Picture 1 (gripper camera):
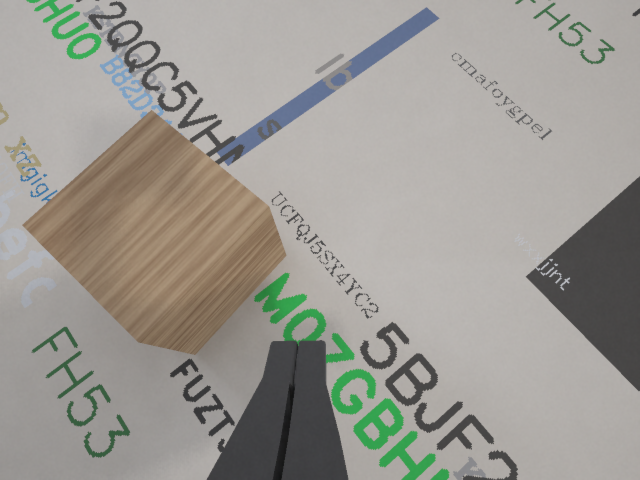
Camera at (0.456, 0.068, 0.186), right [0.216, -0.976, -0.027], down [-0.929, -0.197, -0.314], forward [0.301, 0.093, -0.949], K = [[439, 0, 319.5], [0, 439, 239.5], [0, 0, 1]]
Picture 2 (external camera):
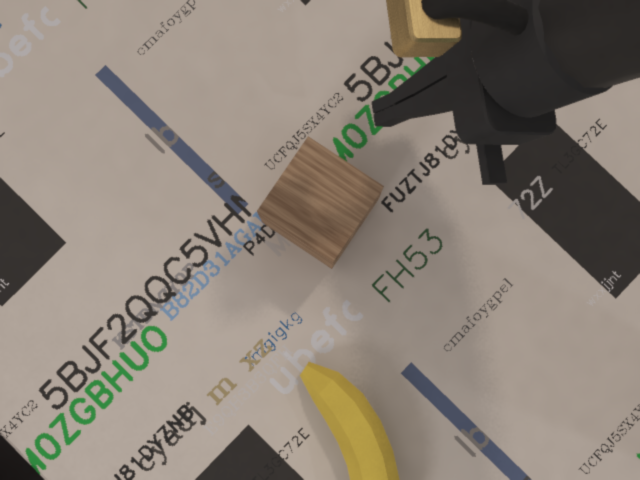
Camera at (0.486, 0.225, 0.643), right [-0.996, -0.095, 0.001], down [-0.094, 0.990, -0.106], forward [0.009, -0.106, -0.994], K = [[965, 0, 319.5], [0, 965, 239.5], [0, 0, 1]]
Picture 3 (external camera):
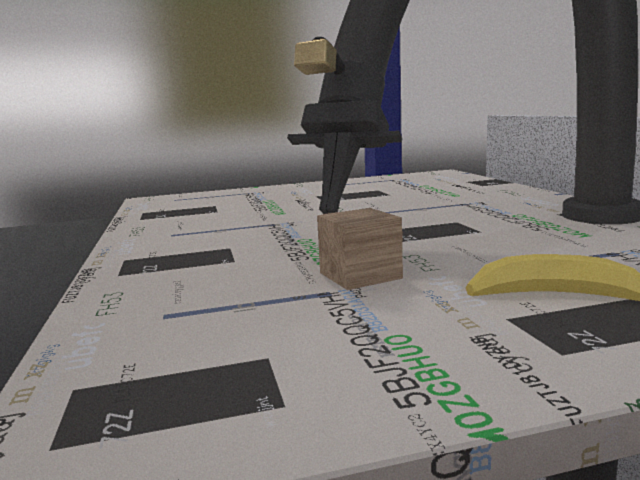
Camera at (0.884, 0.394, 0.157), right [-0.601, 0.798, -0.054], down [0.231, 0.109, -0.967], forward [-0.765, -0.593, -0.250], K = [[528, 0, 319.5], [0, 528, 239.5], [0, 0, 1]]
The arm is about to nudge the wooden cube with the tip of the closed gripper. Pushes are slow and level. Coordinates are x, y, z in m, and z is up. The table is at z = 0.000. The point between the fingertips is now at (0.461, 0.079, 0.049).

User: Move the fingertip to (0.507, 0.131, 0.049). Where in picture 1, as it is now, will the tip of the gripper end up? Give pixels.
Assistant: (184, 191)

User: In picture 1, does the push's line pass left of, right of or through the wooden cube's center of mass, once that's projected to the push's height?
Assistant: Right of it

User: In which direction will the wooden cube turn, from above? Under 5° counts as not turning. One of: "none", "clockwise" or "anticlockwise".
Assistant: anticlockwise

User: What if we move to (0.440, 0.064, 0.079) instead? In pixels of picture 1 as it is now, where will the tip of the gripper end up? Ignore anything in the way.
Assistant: (333, 465)

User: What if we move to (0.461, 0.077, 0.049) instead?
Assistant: (304, 361)

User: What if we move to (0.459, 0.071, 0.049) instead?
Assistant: (325, 374)

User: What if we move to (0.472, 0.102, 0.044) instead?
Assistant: (240, 311)

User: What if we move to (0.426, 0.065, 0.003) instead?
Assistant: (323, 468)

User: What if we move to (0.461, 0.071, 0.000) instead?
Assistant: (327, 371)

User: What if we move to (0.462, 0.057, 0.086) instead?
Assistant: (385, 370)
